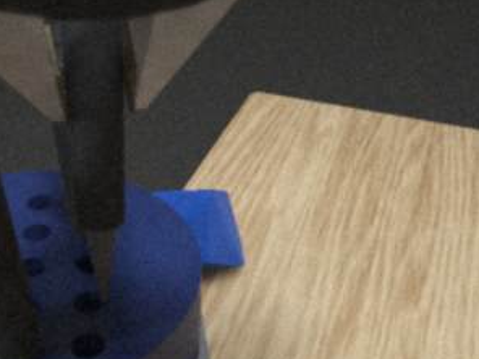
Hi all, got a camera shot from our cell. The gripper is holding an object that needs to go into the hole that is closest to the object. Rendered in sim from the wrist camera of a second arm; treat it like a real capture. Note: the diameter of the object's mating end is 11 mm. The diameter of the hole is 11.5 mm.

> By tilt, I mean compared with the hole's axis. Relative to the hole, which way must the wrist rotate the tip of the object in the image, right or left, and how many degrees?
Right, 4.5 degrees

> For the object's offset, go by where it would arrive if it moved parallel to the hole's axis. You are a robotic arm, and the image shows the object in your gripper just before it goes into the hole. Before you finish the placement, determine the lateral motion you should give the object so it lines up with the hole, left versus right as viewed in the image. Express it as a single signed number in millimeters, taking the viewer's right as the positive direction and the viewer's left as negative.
-5.2 mm

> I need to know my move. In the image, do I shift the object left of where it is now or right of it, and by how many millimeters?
Left of it, 5.2 mm

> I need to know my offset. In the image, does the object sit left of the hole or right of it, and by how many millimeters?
Right of it, 5.2 mm

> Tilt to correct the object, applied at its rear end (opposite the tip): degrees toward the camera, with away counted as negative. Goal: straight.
6.2°

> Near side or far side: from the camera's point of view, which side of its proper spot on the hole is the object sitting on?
Near side

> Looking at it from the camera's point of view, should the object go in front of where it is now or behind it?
behind
